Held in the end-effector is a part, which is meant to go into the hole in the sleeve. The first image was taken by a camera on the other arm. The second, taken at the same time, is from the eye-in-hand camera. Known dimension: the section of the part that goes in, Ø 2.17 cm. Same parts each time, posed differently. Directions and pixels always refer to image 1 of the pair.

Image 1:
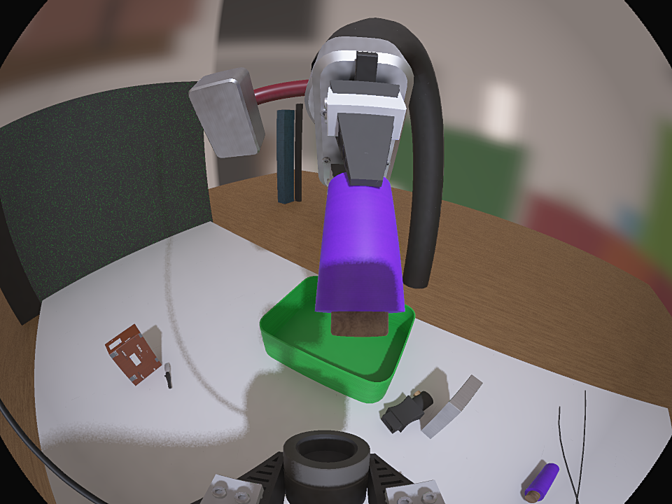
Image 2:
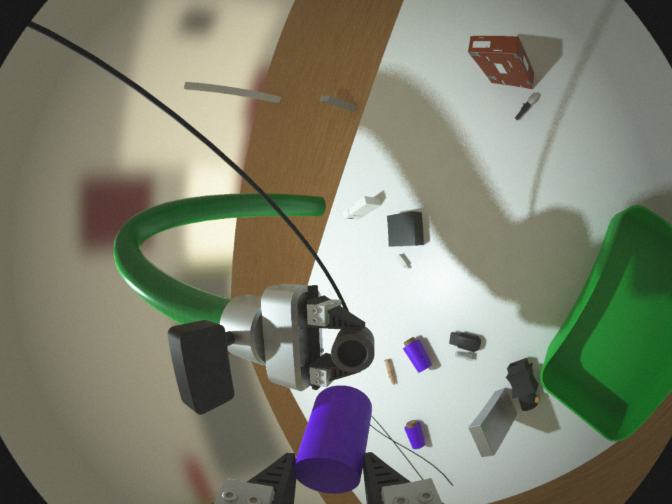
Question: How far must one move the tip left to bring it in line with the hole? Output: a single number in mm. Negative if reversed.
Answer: 11.2

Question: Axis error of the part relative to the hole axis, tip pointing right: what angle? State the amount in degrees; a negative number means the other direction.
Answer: 0

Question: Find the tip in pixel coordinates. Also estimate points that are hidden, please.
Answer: [359, 335]

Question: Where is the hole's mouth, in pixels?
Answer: [326, 447]

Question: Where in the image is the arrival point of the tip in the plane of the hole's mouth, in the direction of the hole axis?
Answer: [355, 447]

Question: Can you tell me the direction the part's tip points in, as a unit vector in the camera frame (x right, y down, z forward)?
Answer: [-0.03, 0.96, -0.29]

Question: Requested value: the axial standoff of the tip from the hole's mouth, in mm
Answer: 48.1 mm

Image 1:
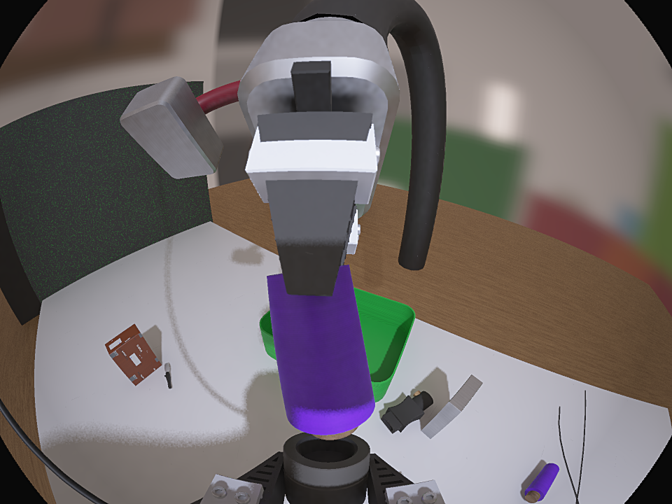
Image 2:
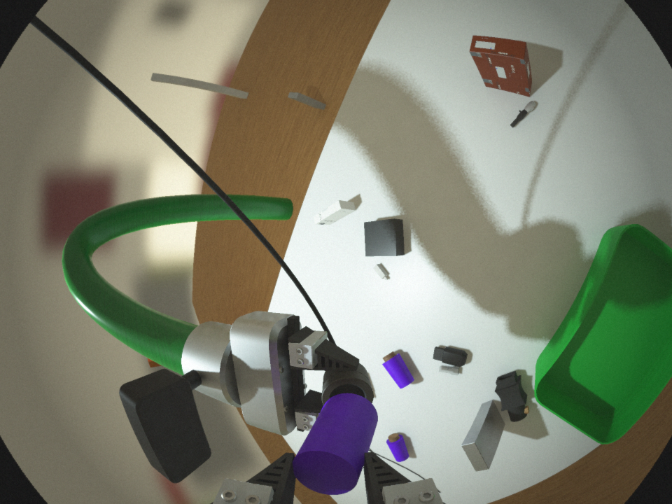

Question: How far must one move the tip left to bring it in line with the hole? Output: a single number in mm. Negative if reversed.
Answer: 2.5

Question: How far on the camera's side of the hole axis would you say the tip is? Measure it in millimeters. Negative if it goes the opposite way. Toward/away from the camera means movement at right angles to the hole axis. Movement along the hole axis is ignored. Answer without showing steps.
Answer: -2.0

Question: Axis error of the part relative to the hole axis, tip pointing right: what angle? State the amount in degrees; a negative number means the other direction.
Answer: 9

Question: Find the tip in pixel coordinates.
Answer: [333, 423]

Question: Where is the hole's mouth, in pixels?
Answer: [326, 447]

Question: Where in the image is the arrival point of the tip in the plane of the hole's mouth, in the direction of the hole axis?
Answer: [333, 444]

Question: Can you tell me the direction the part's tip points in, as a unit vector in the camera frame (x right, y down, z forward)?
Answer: [0.14, 0.99, -0.04]

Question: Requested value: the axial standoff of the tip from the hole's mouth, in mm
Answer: 10.6 mm

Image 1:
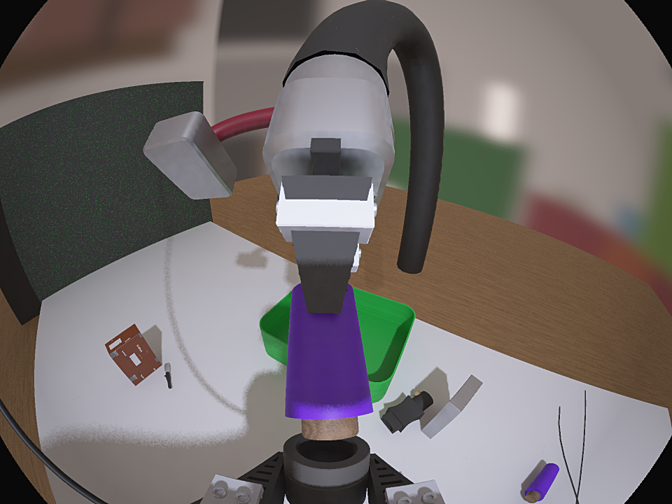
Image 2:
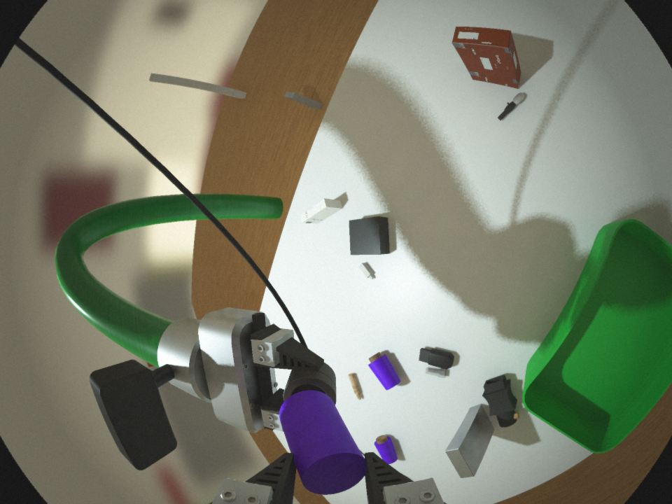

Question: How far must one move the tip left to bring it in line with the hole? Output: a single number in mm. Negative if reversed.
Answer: 1.4

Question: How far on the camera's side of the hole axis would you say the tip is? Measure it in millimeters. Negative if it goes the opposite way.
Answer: 2.3

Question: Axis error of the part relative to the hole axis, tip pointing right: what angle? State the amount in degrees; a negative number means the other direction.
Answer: 5

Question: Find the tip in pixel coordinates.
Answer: [330, 435]

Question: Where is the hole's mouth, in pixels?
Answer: [326, 447]

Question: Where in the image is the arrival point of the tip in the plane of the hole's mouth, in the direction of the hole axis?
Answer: [330, 449]

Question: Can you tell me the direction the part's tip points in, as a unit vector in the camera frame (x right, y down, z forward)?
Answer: [0.06, 0.83, -0.56]

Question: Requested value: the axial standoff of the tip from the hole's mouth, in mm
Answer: 7.0 mm

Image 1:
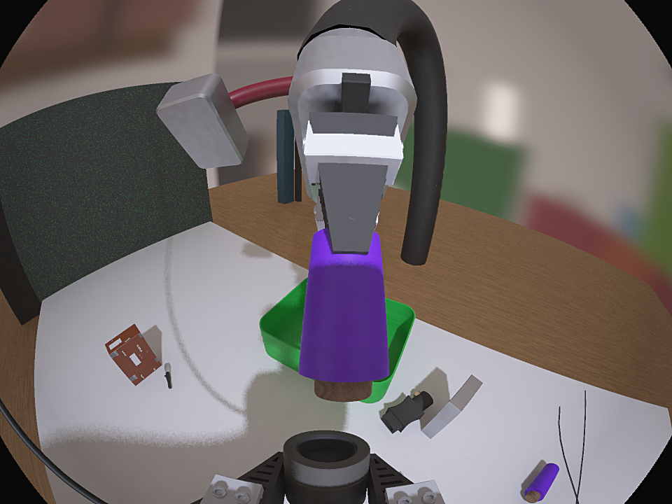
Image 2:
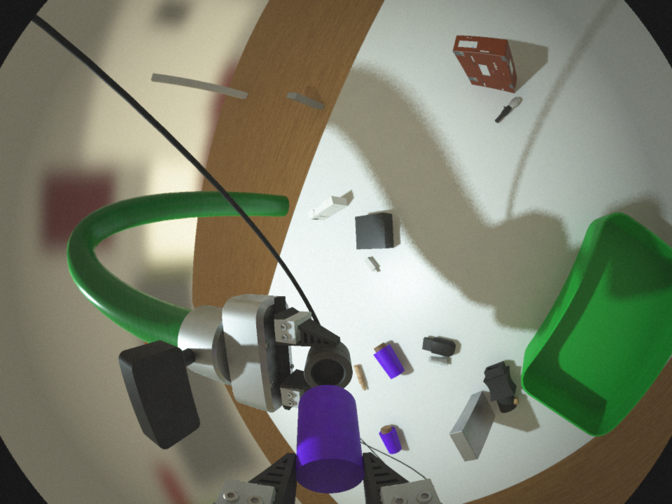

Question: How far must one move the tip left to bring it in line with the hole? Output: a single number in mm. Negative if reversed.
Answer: 5.7

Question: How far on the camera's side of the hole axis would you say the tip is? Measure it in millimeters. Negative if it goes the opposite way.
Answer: 0.3

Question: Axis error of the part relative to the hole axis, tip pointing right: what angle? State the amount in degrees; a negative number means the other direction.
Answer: 0

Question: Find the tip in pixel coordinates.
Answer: [343, 394]

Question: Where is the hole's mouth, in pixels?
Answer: [326, 447]

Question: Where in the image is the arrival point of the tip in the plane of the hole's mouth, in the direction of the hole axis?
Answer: [341, 447]

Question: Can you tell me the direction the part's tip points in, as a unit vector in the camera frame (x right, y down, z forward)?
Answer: [-0.03, 0.95, -0.32]

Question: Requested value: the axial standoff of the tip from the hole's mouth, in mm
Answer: 24.5 mm

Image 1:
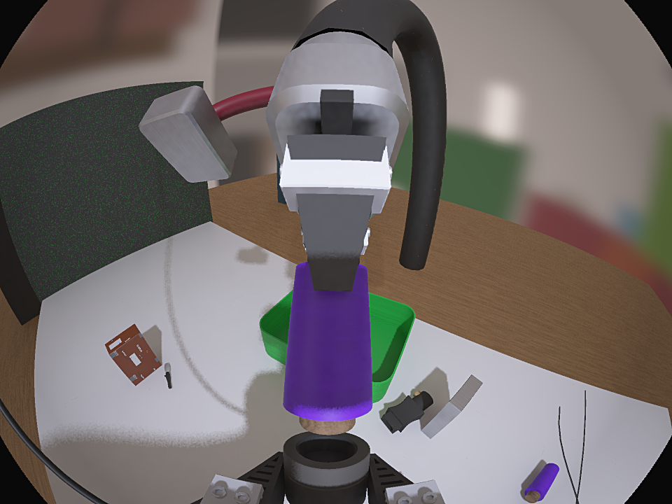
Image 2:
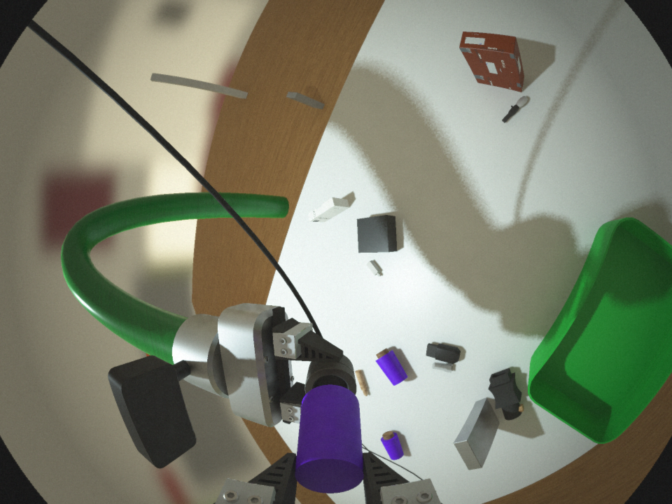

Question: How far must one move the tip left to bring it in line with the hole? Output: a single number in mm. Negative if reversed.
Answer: 0.0

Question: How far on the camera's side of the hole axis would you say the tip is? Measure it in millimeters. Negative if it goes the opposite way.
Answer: 0.0

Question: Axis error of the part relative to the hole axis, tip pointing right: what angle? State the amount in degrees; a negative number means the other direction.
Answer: 0

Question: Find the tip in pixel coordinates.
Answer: [327, 423]

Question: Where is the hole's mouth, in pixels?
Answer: [326, 447]

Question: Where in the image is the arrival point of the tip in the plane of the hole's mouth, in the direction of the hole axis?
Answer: [326, 447]

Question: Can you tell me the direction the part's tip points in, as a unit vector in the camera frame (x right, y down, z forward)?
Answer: [-0.03, 0.96, -0.29]

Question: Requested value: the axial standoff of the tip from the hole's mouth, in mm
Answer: 11.4 mm
